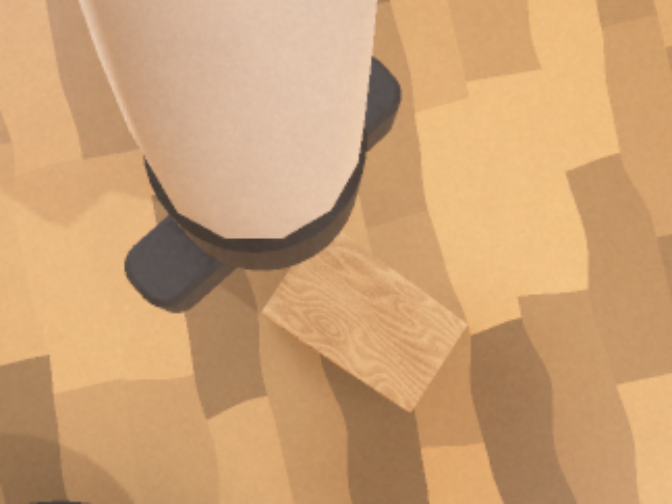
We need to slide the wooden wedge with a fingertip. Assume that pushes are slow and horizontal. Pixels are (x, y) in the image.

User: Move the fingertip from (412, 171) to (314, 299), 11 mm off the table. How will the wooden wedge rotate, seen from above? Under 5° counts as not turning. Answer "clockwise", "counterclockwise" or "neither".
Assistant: counterclockwise
